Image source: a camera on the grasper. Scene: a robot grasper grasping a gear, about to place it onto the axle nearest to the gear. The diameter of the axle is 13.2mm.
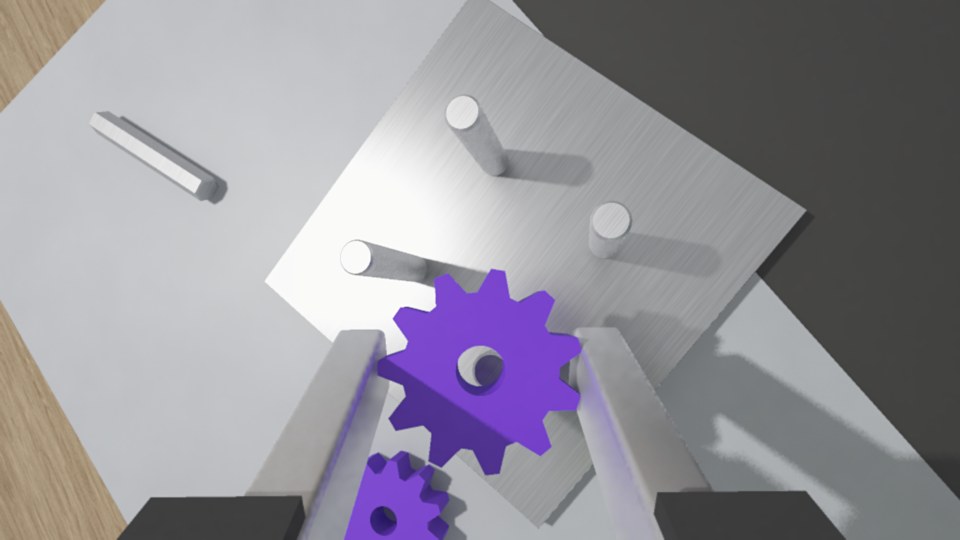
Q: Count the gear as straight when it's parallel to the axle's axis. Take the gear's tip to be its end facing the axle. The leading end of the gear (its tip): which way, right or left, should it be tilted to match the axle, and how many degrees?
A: Right, 13°
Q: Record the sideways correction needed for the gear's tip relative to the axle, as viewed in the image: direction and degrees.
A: Right, 13°
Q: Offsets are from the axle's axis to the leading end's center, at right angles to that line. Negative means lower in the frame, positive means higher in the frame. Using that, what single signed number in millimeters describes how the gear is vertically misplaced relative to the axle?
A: +5 mm
